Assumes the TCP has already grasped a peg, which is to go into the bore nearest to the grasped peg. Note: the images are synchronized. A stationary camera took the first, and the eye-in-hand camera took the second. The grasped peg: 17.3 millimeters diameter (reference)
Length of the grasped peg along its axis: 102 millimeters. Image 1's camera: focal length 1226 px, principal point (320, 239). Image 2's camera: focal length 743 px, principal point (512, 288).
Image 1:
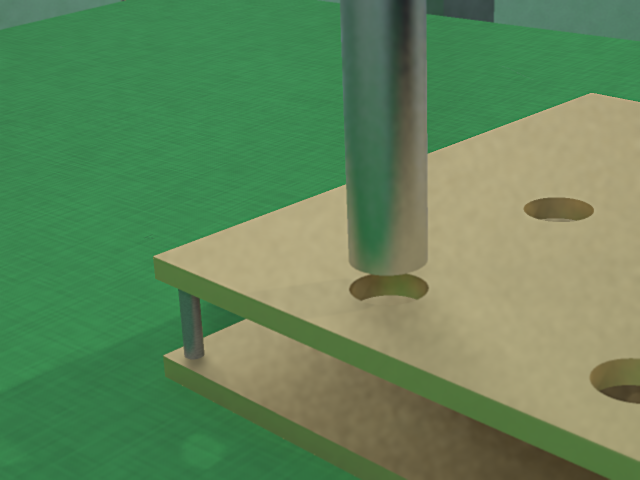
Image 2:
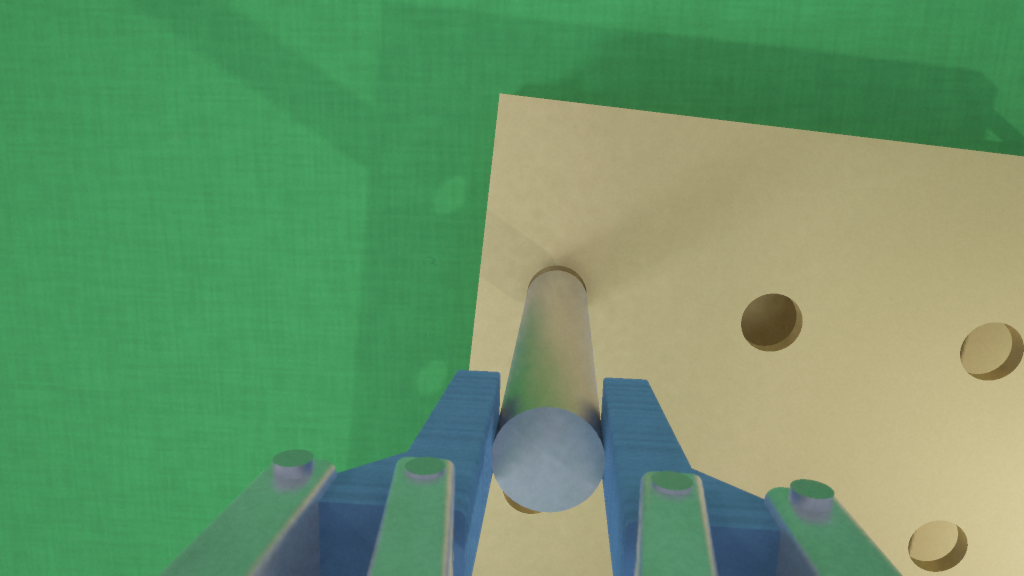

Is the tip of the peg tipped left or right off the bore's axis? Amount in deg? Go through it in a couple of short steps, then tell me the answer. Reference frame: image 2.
Tip at (556, 300)
50 mm back along its center line: (553, 354)
If it were straight, that would be at (554, 353)
The difference has a component of 0.6 px left
At about 4.56 px/mm, that's 0.6 / 4.56 = 0.1 mm
Its tail end leans asin(0.1 / 50) = 0° that way
Answer: 0 degrees
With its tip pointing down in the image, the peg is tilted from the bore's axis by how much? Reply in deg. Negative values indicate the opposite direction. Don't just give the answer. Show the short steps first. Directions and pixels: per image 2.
Tip at (556, 300)
50 mm back along its center line: (553, 354)
If it were straight, that would be at (554, 353)
The difference has a component of 0.9 px down in the image
At about 4.35 px/mm, that's 0.9 / 4.35 = 0.2 mm
Its tail end leans asin(0.2 / 50) = 0° that way
Answer: 0
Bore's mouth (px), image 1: (388, 288)
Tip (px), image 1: (388, 259)
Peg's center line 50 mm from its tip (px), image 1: (383, 32)
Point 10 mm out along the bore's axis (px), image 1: (387, 246)
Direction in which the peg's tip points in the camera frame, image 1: [0.04, 0.92, 0.38]
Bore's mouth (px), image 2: (556, 294)
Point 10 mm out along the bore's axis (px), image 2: (556, 302)
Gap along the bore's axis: 6.9 mm
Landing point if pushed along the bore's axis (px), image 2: (556, 294)
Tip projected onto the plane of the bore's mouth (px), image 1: (388, 288)
